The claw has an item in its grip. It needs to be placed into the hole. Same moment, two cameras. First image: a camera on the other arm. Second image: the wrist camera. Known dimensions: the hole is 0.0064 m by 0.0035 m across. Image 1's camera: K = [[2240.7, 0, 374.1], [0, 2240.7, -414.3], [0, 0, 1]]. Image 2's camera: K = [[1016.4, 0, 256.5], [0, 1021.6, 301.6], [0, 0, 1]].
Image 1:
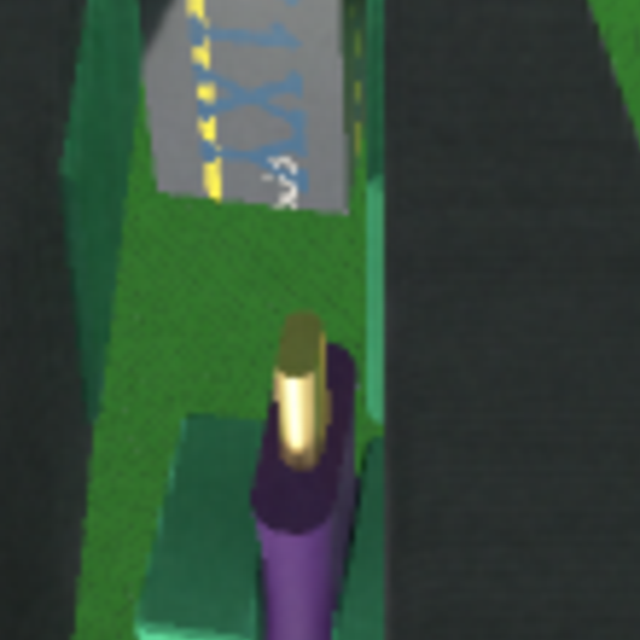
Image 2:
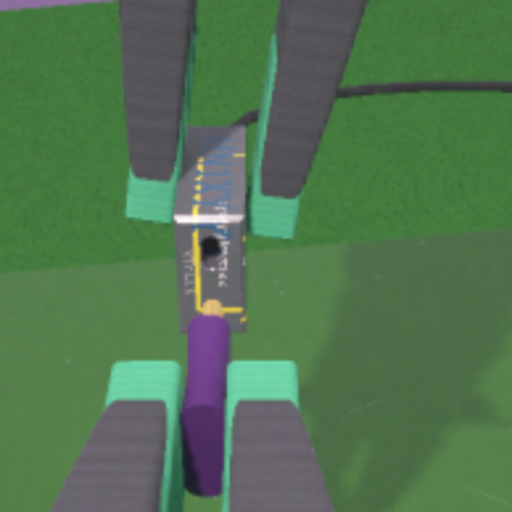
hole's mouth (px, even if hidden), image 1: (275, 121)
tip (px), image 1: (299, 344)
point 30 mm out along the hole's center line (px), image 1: (293, 380)
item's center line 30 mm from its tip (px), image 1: (313, 562)
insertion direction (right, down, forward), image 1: [-0.02, -0.78, -0.62]
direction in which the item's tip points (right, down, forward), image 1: [-0.02, -0.78, -0.62]
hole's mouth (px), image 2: (210, 253)
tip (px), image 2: (212, 314)
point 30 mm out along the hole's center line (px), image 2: (203, 357)
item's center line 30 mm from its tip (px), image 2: (205, 444)
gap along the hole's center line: 21.8 mm
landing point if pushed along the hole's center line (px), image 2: (217, 243)
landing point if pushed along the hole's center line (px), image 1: (287, 150)
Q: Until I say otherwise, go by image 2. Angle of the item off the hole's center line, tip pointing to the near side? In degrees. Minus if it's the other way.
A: 0
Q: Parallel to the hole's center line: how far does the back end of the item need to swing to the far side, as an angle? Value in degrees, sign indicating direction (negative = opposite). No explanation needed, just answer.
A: 0
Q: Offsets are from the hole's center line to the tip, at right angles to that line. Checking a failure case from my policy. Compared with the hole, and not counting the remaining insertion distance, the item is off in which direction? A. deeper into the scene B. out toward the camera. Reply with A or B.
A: B
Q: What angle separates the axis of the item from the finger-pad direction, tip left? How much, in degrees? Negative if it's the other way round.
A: 0
